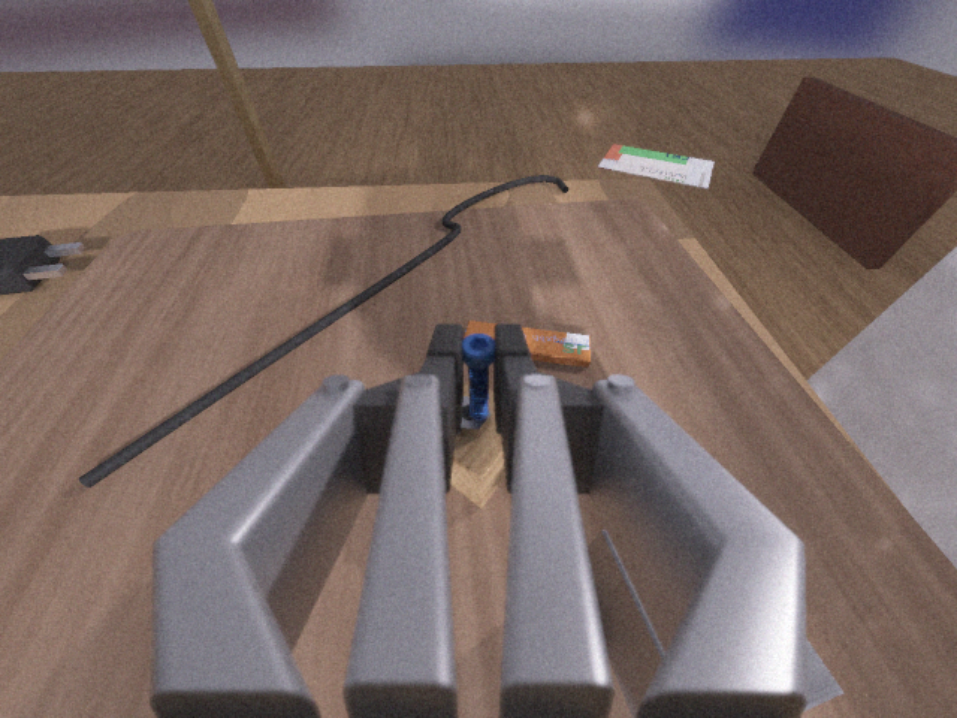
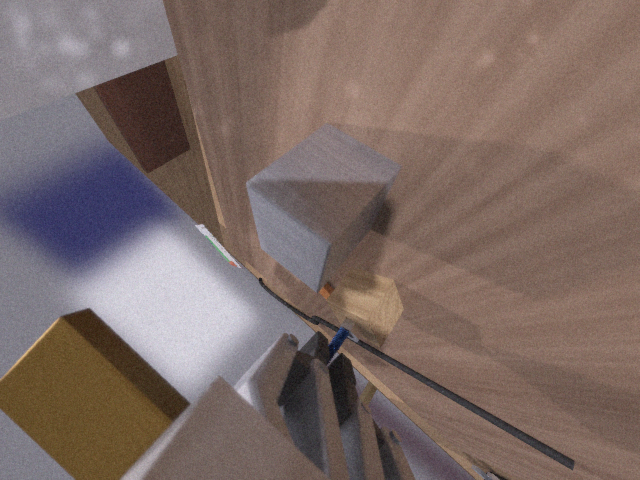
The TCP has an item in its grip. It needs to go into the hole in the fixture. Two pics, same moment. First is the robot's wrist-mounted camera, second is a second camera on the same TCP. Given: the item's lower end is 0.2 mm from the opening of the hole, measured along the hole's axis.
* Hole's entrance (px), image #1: (470, 412)
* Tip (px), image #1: (479, 412)
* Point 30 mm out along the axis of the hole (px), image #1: (468, 350)
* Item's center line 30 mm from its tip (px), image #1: (478, 347)
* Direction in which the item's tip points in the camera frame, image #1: [0.01, 0.67, 0.74]
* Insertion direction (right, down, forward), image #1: [0.00, 0.65, 0.76]
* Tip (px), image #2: (344, 331)
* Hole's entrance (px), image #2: (348, 334)
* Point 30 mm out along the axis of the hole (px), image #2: (313, 385)
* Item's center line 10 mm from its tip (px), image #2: (333, 346)
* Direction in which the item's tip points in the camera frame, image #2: [0.62, -0.66, 0.42]
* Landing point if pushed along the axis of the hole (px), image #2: (345, 330)
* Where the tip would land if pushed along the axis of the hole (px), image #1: (479, 412)
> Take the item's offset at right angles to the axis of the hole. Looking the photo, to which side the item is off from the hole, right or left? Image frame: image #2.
Left
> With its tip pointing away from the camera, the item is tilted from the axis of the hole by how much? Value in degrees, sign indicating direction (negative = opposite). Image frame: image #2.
-2
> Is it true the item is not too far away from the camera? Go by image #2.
Yes
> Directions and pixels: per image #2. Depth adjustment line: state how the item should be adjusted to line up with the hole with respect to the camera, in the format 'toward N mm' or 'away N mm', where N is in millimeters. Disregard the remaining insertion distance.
away 1 mm
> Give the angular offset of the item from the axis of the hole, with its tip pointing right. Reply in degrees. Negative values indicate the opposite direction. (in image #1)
0
